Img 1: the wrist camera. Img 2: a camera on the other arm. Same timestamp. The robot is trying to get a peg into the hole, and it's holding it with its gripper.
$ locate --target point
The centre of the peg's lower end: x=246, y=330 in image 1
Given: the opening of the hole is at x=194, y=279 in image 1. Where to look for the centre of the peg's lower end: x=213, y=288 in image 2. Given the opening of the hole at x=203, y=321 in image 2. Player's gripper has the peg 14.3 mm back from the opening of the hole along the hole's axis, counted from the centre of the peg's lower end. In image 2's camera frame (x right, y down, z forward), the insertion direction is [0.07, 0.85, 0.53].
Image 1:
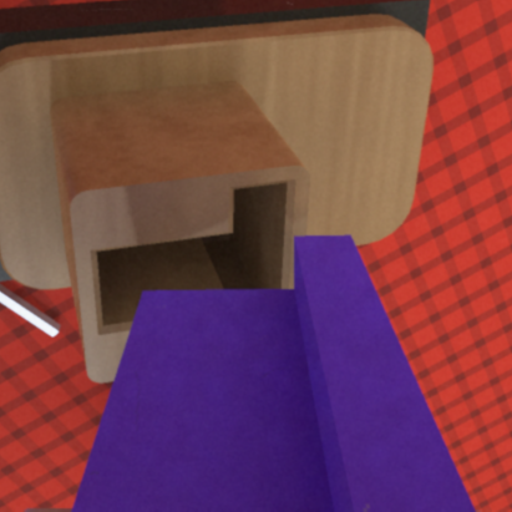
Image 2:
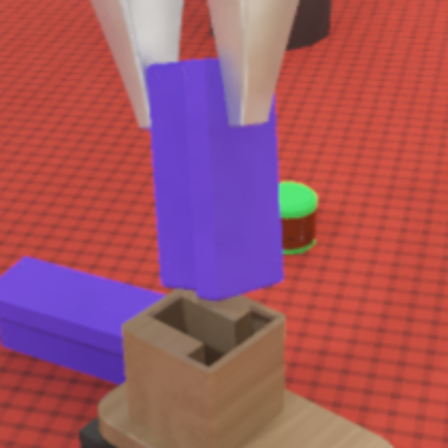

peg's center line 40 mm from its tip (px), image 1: x=249, y=494
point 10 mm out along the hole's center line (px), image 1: x=210, y=317
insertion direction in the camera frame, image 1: [-0.24, -0.50, 0.83]
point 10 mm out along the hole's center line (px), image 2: x=202, y=294
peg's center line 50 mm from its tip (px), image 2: x=203, y=119
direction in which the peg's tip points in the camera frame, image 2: [0.07, 0.98, 0.16]
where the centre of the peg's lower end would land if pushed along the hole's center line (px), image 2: x=214, y=327
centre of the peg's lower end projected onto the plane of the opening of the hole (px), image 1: x=221, y=275

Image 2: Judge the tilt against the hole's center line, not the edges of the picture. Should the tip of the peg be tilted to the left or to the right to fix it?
The tip should be tilted to the left.

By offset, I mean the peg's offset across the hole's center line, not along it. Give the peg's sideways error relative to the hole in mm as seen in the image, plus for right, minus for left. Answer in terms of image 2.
+3.3 mm

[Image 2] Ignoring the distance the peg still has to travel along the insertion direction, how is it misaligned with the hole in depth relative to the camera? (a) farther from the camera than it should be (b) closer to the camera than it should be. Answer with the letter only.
b

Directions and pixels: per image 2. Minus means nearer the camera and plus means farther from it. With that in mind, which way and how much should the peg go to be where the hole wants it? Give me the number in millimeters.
+2.9 mm

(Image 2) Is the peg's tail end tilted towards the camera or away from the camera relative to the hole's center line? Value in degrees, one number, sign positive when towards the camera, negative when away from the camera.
-22

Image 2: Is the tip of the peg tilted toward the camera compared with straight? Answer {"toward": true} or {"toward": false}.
{"toward": true}

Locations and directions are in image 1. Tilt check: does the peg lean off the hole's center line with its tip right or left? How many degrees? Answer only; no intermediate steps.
right, 10°

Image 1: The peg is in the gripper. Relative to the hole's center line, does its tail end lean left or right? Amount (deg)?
left, 10°
